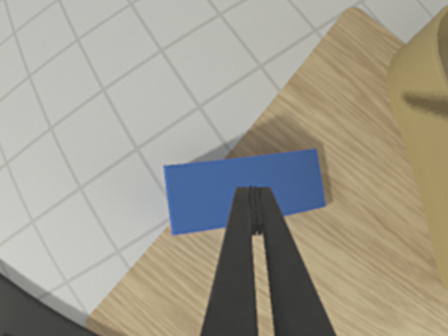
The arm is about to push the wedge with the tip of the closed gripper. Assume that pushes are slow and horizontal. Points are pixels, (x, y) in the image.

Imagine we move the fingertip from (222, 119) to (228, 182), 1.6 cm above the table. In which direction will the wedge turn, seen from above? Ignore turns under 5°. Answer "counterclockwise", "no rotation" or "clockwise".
no rotation
